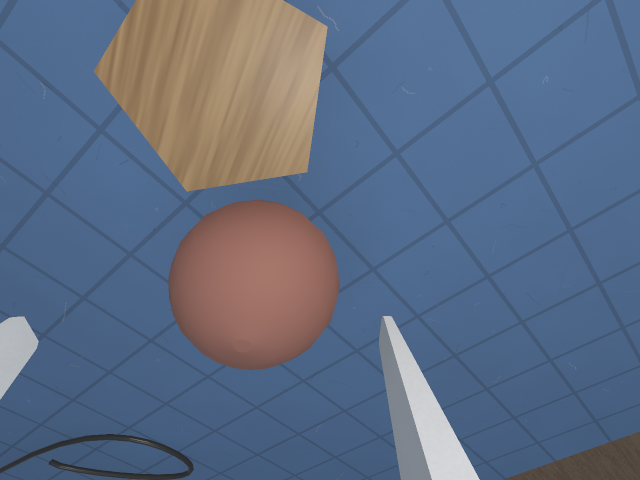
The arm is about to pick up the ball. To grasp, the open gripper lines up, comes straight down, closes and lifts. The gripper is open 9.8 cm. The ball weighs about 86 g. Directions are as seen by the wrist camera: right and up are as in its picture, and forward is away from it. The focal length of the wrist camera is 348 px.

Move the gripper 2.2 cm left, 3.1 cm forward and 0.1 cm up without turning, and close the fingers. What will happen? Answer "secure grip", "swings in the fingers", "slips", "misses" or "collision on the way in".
collision on the way in

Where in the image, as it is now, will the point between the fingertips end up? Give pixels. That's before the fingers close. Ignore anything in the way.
(173, 304)

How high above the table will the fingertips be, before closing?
4.4 cm
